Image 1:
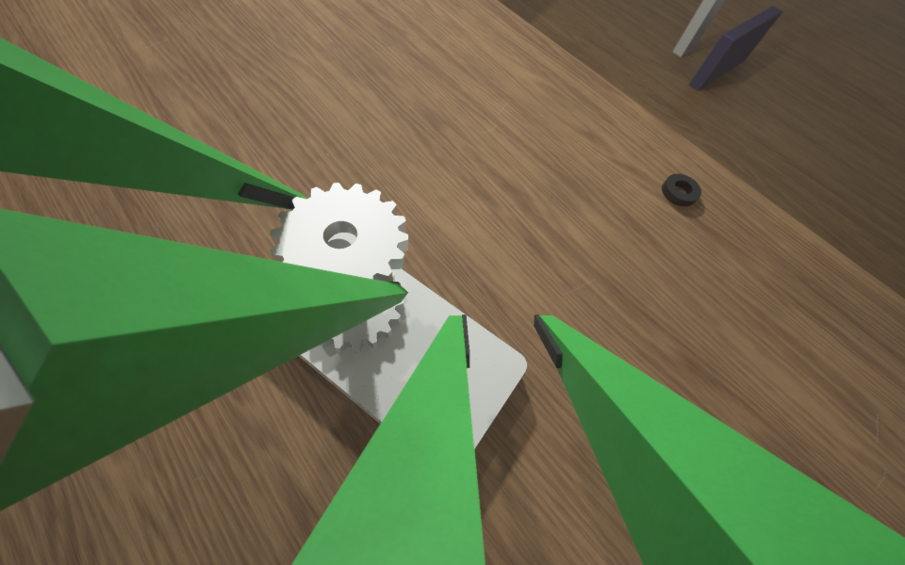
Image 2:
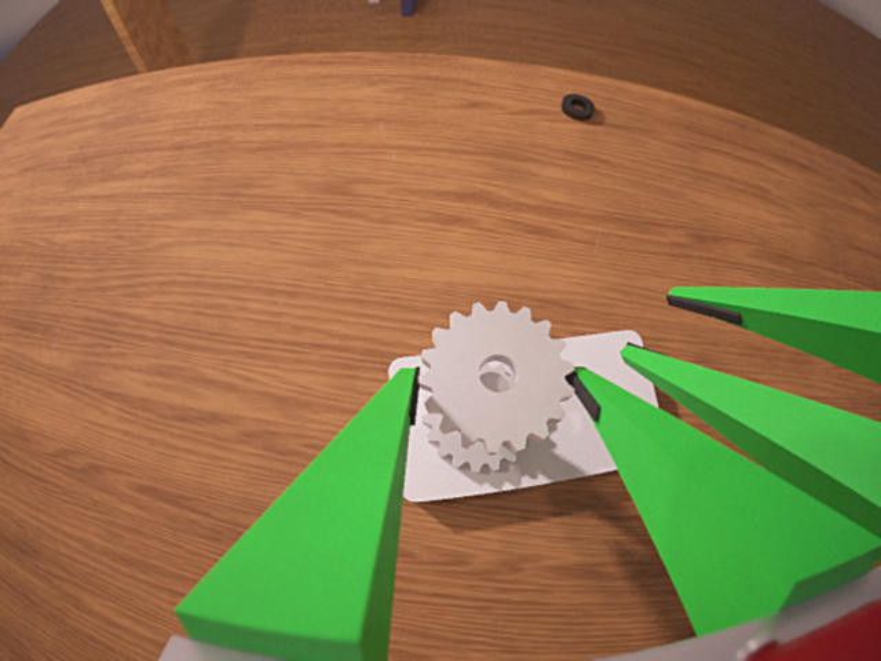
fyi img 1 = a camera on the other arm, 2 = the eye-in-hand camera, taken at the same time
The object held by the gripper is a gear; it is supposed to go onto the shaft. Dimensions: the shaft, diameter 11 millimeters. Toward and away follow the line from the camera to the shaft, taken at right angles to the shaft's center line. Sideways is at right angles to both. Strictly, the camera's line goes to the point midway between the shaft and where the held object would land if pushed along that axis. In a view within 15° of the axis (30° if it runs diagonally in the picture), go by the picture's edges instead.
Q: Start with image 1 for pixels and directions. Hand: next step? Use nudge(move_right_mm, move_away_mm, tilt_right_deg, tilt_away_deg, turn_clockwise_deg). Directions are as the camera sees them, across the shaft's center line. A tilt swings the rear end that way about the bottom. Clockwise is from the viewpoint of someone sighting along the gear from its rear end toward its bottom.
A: nudge(-2.5, 0.0, 0, 0, 0)
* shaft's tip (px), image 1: (337, 251)
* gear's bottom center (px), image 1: (343, 245)
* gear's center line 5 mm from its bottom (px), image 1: (341, 237)
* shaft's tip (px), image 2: (491, 388)
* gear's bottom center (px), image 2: (495, 379)
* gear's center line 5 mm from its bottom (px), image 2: (497, 375)
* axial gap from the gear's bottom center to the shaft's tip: 2.5 mm
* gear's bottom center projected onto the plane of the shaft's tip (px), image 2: (494, 381)
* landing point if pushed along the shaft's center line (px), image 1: (344, 249)
